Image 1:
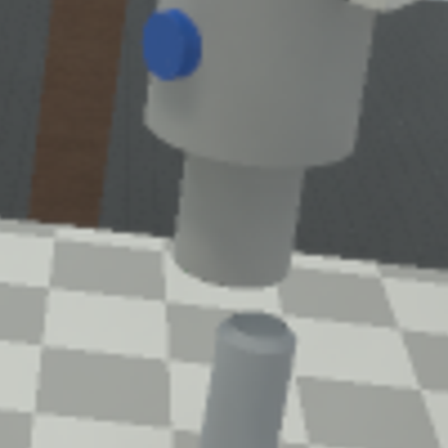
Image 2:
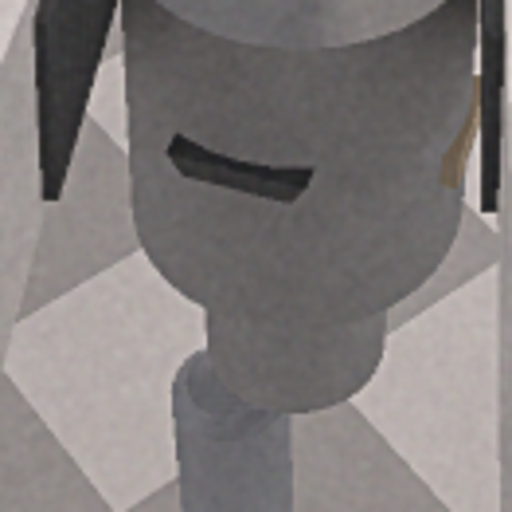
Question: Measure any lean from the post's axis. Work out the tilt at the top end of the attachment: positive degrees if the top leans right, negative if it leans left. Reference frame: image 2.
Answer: +1.6°
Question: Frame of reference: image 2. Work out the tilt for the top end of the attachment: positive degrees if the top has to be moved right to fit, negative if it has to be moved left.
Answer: -1.6°
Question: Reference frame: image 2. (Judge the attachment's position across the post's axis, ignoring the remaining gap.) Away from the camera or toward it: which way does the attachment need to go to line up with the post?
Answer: away
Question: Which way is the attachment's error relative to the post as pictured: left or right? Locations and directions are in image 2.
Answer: Right
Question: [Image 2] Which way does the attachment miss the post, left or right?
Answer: right
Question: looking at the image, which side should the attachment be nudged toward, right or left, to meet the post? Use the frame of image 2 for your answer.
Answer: left
